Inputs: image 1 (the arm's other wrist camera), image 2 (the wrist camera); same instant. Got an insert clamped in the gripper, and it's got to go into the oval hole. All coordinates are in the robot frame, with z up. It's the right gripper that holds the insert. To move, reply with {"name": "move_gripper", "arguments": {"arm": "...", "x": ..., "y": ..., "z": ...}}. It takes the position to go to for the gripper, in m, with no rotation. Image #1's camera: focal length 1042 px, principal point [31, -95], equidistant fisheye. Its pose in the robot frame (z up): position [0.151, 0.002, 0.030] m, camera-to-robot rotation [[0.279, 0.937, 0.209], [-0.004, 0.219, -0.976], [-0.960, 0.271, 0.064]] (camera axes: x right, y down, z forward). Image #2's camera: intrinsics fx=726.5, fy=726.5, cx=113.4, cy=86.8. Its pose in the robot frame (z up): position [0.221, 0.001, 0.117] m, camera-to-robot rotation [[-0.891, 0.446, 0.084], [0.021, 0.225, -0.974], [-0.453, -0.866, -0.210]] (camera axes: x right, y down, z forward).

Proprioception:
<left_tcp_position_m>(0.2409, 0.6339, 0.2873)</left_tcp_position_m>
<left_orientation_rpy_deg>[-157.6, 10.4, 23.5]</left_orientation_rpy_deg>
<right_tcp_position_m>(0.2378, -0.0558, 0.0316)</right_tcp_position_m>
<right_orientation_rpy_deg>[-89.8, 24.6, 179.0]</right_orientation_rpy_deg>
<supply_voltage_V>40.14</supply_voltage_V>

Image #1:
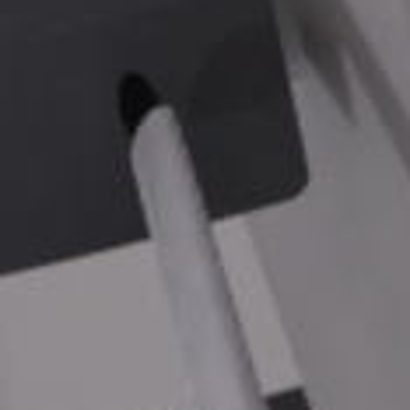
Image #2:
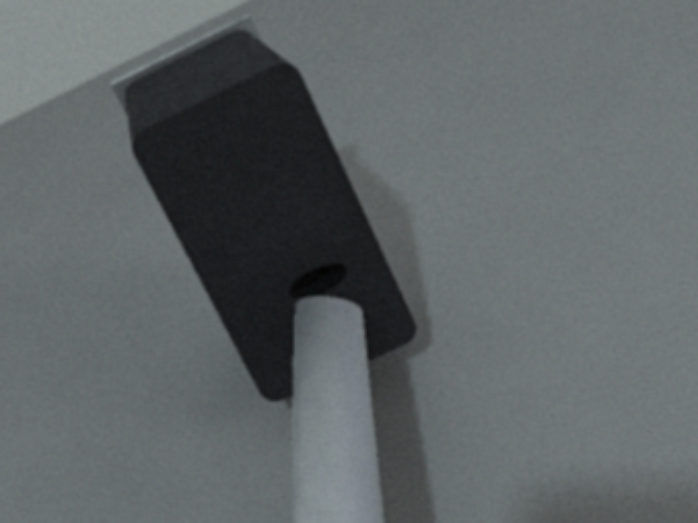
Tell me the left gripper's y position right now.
0.6339

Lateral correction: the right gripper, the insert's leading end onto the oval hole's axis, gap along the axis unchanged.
{"name": "move_gripper", "arguments": {"arm": "right", "x": 0.2370, "y": -0.0558, "z": 0.0325}}
